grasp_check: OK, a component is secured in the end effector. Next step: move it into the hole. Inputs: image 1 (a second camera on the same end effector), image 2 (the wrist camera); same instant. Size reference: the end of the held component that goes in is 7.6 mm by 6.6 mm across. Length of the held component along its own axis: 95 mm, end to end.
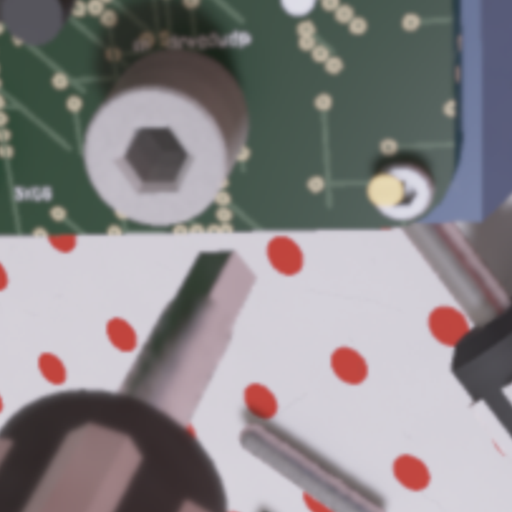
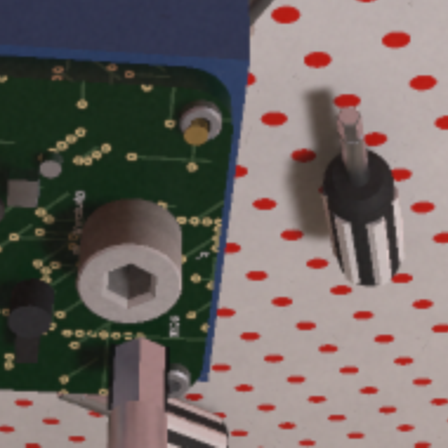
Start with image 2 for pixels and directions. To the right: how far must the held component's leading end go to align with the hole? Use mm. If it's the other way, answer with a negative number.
-1.9
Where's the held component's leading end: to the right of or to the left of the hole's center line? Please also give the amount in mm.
1.9 mm right
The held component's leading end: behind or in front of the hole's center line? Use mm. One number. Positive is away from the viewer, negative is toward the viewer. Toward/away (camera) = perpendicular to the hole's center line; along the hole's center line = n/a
-14.7
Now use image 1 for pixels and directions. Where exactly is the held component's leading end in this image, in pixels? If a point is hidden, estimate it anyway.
[222, 277]
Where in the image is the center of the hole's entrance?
[153, 158]
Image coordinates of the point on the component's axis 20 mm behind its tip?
[167, 380]
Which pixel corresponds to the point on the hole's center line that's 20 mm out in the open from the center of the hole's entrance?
[99, 243]
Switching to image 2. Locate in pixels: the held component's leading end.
[139, 354]
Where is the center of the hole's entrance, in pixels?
[129, 286]
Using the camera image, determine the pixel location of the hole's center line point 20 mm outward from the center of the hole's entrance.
[123, 397]
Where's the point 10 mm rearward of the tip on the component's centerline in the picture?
[137, 421]
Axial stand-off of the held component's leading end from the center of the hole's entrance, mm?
25.1 mm
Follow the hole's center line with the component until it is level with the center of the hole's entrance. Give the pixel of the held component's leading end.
[144, 215]
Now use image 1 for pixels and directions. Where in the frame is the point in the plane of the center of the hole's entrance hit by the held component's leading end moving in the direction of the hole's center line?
[282, 165]
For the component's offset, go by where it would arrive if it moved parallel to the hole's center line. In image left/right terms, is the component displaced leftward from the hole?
No
